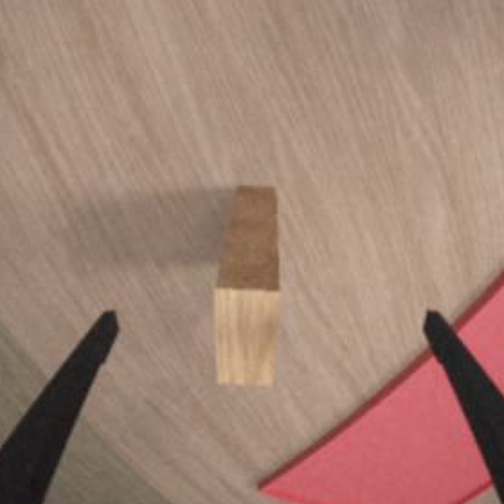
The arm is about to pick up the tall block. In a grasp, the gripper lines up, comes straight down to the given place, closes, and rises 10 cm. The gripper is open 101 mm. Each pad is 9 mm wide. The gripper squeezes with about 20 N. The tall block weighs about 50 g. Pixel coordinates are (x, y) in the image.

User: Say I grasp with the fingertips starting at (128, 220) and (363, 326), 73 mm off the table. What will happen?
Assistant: It's held firmly, and lifts cleanly.
